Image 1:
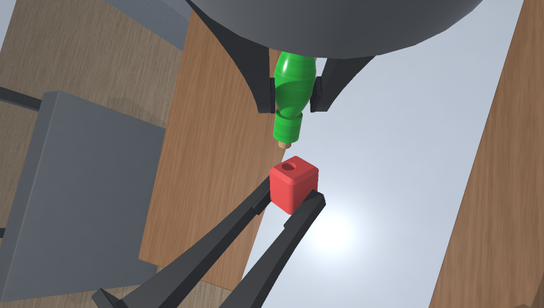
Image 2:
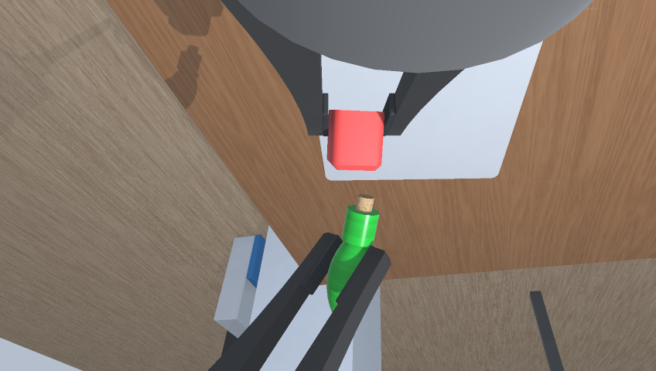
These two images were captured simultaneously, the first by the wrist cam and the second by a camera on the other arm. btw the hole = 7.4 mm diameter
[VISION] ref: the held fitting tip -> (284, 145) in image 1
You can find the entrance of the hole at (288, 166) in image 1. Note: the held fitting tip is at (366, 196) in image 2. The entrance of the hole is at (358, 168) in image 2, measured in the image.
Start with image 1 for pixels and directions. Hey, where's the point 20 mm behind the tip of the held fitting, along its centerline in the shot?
(289, 112)
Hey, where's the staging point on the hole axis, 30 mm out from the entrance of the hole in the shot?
(289, 117)
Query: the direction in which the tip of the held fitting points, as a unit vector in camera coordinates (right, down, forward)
[-0.10, 0.81, 0.58]
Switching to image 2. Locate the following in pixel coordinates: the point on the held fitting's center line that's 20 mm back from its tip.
(357, 240)
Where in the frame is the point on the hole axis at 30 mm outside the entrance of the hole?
(355, 237)
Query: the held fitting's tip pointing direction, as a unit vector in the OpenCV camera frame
[0.17, -0.96, -0.22]
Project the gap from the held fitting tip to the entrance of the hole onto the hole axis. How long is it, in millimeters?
12 mm
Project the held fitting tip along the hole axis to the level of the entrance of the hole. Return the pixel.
(367, 168)
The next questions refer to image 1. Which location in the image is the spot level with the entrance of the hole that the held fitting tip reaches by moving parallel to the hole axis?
(284, 163)
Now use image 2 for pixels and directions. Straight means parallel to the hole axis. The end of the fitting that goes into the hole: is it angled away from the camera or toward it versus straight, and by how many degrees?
Toward the camera, 2°
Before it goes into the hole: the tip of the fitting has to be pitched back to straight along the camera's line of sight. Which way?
Away from the lens
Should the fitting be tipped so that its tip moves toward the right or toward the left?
Its tip should move toward the left.
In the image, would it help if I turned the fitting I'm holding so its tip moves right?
No
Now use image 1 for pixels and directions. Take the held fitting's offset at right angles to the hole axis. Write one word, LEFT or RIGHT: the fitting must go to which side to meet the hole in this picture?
RIGHT
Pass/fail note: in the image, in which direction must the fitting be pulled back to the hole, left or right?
Right
